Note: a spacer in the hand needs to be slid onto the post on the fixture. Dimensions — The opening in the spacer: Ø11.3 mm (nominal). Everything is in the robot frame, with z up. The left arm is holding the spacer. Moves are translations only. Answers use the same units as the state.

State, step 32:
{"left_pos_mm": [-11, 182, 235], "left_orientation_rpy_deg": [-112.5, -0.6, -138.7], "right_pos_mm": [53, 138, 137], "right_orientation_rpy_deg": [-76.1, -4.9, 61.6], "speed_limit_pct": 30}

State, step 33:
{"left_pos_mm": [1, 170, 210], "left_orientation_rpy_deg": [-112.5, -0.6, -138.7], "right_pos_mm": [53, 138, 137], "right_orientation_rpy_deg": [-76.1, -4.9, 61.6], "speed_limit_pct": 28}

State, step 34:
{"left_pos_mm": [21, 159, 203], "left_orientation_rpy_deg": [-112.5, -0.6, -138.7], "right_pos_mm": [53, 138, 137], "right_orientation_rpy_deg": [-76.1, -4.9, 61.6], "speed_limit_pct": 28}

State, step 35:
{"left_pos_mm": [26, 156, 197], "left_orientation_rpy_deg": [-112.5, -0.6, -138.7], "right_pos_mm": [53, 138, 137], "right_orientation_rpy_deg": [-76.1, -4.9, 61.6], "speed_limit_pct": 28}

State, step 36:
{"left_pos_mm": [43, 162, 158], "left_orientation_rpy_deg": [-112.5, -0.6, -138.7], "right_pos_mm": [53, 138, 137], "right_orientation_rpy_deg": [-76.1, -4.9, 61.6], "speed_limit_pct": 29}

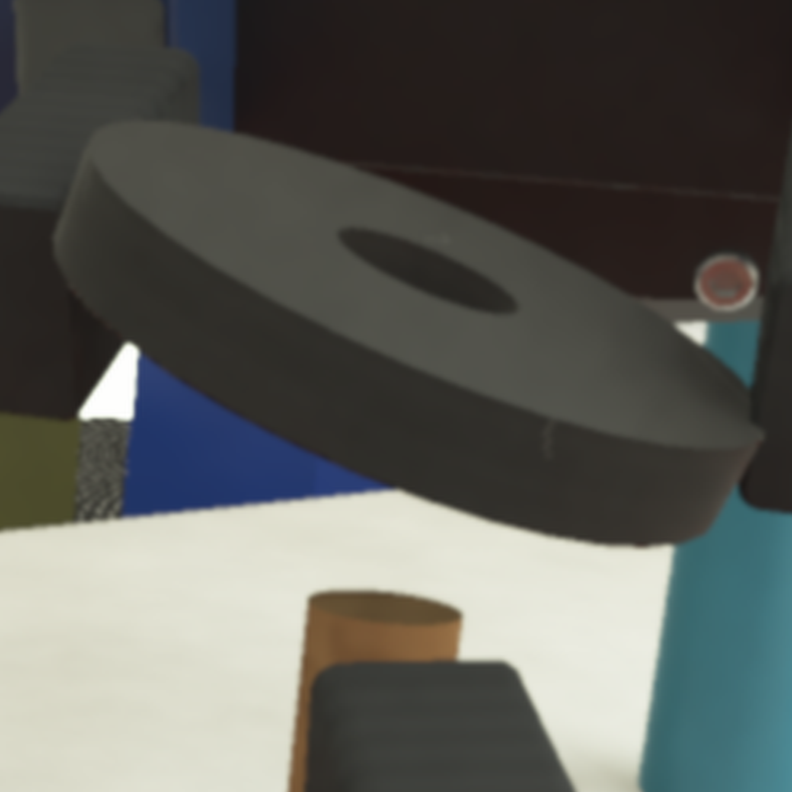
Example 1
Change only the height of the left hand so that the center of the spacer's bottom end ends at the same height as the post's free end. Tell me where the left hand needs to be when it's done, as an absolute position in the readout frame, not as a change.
[43, 162, 143]
